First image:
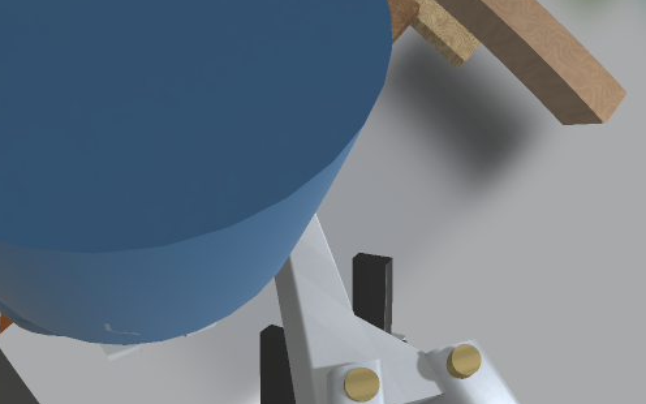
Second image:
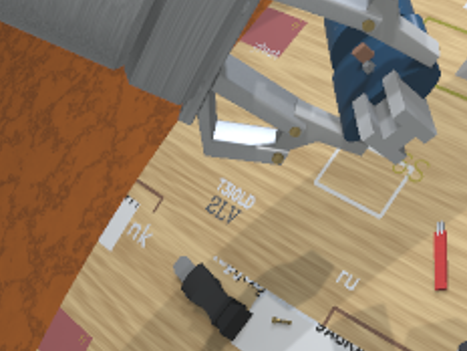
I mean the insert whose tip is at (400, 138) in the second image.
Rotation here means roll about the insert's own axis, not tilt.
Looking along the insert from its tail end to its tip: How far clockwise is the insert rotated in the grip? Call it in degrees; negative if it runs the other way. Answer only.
-19
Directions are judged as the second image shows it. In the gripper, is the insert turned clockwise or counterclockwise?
clockwise
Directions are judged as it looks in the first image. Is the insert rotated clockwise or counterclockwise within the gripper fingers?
counterclockwise
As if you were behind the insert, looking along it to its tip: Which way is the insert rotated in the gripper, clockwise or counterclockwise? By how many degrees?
19° counterclockwise
